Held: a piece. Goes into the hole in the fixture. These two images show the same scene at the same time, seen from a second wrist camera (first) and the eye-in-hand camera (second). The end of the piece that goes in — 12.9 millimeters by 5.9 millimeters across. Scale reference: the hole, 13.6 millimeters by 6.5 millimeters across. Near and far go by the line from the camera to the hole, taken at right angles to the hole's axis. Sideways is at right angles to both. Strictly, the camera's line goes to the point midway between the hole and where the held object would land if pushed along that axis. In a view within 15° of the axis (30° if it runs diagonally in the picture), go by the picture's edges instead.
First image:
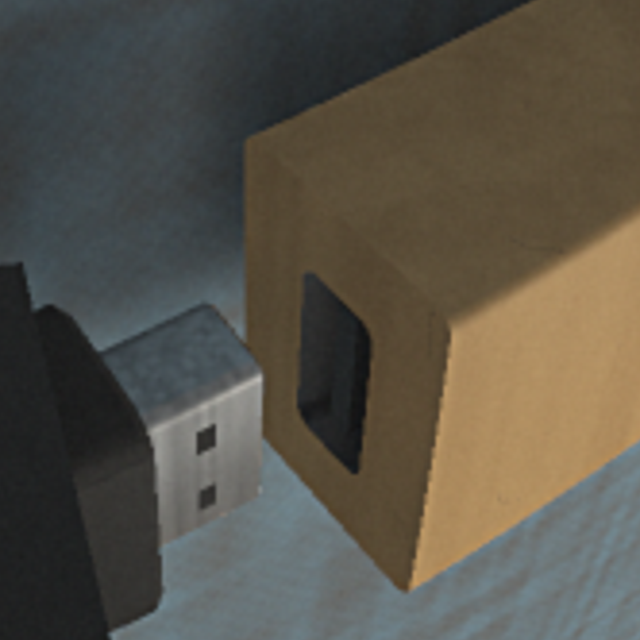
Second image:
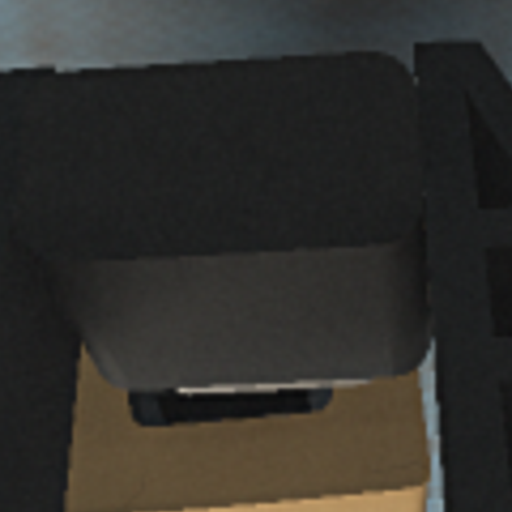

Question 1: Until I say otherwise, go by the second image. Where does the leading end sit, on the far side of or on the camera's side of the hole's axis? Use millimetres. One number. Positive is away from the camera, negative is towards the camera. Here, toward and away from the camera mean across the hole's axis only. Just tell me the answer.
-1

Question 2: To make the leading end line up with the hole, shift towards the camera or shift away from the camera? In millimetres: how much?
1 mm away

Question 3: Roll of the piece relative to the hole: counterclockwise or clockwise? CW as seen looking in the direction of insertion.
clockwise

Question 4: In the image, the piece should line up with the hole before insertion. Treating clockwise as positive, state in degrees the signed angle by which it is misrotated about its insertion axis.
+4°

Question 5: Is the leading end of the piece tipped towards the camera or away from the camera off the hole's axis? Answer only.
towards
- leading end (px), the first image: [235, 401]
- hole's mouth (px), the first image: [332, 376]
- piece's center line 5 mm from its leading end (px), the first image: [154, 442]
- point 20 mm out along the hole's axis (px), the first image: [23, 531]
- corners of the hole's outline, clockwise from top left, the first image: [303, 262], [373, 331], [358, 482], [296, 415]
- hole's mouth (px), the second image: [228, 373]
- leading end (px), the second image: [274, 346]
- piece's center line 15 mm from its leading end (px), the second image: [246, 253]
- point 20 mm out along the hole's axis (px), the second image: [199, 266]
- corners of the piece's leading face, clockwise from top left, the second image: [172, 308], [375, 297], [380, 384], [172, 395]
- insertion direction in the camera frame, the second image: [0.00, 0.50, 0.87]
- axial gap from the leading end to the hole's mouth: 7 mm
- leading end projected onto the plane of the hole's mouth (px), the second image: [280, 380]
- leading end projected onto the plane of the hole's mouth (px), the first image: [343, 345]

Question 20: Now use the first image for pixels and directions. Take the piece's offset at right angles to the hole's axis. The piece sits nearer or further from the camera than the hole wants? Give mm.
Nearer, 3 mm.
